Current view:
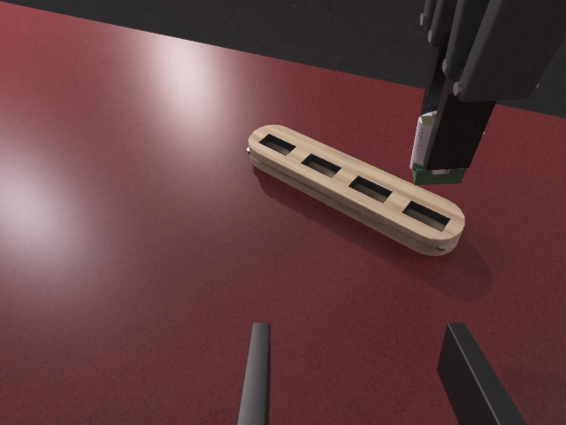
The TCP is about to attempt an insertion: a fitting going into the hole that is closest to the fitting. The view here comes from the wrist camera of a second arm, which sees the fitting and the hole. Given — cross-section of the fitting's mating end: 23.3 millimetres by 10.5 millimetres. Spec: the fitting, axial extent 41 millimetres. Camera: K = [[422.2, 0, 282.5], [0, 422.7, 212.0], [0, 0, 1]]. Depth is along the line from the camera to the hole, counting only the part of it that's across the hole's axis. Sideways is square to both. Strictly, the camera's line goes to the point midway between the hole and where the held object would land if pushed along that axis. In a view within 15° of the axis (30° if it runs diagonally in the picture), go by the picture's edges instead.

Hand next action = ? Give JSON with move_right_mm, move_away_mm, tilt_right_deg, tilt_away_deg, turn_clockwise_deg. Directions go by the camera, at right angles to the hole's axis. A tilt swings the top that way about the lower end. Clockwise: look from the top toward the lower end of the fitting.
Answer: {"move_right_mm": 1.1, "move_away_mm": -1.5, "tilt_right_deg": 1, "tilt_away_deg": 7, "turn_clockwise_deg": 35}

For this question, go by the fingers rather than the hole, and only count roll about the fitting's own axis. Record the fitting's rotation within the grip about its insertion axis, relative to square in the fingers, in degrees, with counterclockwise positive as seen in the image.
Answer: -4°

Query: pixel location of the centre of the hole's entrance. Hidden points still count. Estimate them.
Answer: (425, 215)

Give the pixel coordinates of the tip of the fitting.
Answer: (435, 177)

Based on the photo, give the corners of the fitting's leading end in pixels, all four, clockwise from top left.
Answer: (412, 170), (455, 168), (459, 183), (415, 185)

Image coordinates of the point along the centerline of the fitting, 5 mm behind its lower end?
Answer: (437, 170)

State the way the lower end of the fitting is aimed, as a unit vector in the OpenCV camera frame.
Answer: [0.13, 0.57, 0.81]

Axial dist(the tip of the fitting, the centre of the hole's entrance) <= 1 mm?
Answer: No

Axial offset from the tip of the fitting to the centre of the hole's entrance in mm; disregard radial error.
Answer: 29 mm

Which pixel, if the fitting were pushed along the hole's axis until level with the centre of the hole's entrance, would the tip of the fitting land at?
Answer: (424, 213)
